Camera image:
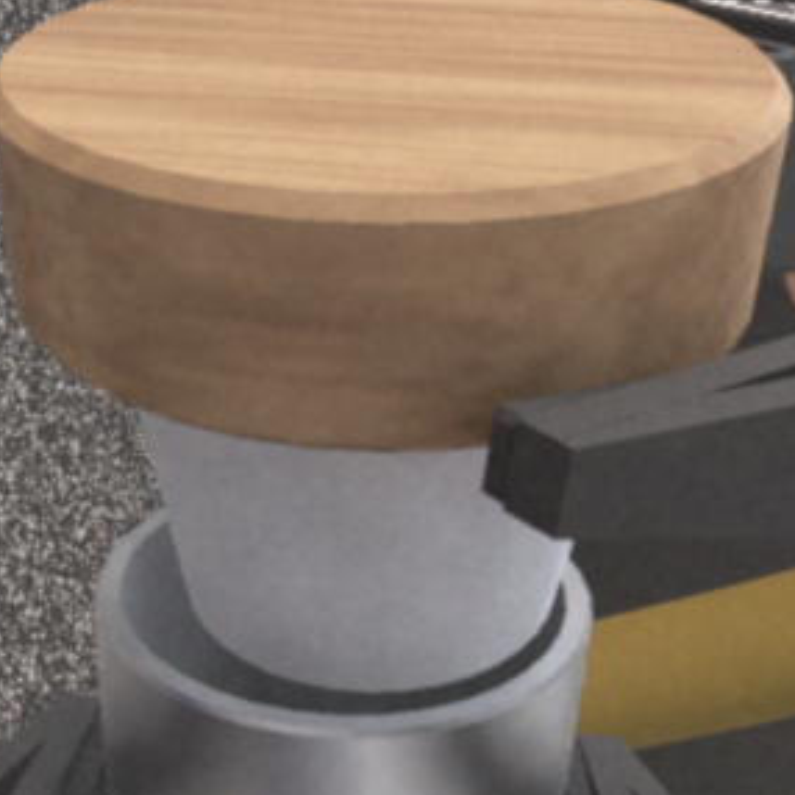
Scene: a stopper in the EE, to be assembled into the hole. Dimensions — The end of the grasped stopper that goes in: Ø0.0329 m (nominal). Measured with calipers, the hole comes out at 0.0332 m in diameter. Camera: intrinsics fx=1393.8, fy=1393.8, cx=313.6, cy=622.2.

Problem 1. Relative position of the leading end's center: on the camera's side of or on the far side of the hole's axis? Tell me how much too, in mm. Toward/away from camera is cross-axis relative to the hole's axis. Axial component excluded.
Camera's side, 0.6 mm
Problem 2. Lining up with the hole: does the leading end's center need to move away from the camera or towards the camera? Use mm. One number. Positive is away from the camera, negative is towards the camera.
0.6
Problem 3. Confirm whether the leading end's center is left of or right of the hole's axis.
Right
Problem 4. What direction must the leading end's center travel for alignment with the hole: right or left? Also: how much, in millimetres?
Left, 1.9 mm
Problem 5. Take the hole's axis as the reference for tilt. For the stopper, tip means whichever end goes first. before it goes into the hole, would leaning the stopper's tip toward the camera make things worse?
no
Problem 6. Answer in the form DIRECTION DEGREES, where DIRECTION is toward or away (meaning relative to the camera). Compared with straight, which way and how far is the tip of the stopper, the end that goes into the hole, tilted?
away 4.6
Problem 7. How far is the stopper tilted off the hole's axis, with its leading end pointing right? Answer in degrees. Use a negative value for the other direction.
1.4
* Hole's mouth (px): [343, 582]
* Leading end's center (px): [369, 573]
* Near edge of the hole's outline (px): [334, 714]
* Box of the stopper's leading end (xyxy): [188, 478, 552, 691]
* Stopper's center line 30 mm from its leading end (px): [381, 172]
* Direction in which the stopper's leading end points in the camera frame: [0.00, 0.79, 0.61]
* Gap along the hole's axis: 1.2 mm
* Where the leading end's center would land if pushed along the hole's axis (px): [368, 587]
